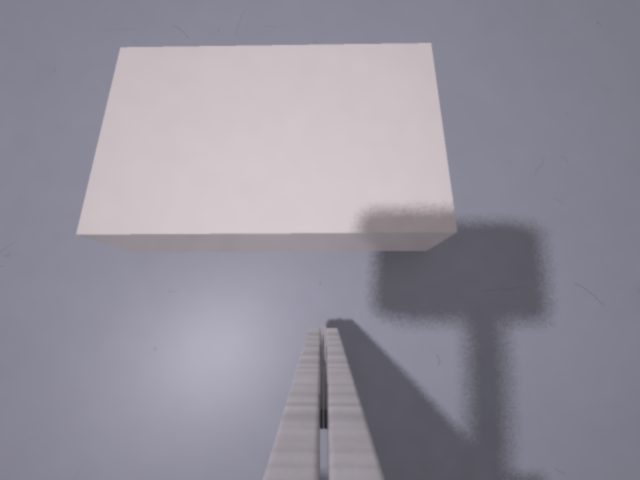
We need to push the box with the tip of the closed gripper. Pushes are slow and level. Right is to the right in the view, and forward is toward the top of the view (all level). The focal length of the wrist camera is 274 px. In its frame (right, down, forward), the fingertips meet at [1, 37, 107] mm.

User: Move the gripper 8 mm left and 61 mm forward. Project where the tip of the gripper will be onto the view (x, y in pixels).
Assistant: [305, 192]

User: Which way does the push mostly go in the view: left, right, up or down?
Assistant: up

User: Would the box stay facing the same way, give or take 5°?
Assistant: No
